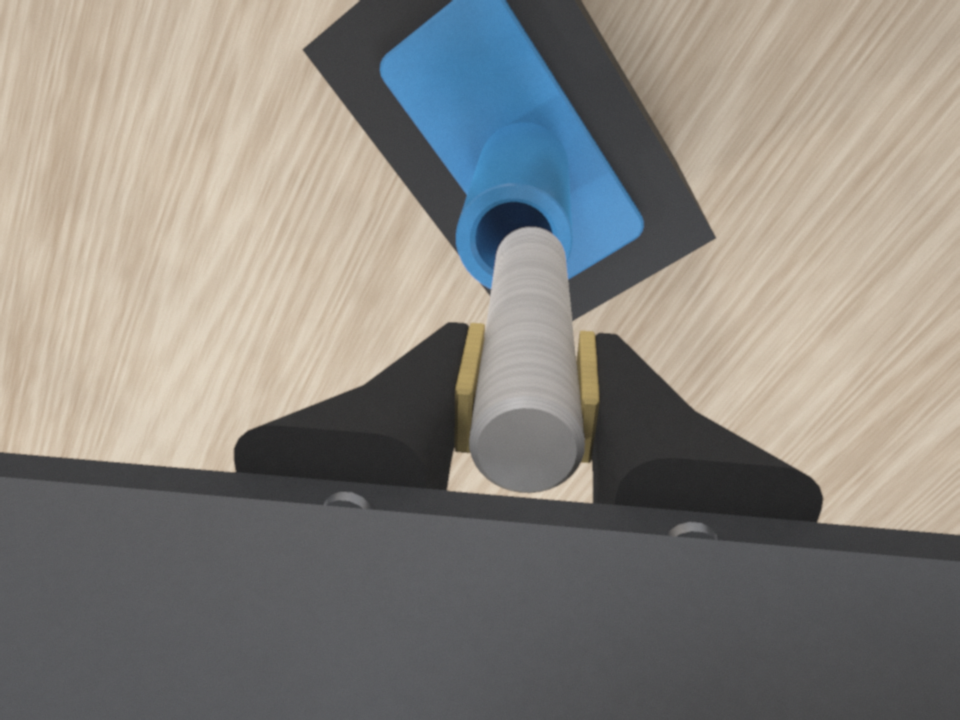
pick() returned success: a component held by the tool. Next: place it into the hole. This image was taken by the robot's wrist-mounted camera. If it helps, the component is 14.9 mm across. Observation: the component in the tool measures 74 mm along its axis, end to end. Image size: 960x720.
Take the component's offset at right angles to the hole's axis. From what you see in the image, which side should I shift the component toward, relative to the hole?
The left
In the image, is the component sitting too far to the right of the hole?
Yes
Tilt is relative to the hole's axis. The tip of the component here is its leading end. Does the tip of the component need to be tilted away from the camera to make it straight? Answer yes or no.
no
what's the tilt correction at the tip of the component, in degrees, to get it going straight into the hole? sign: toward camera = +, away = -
+3°
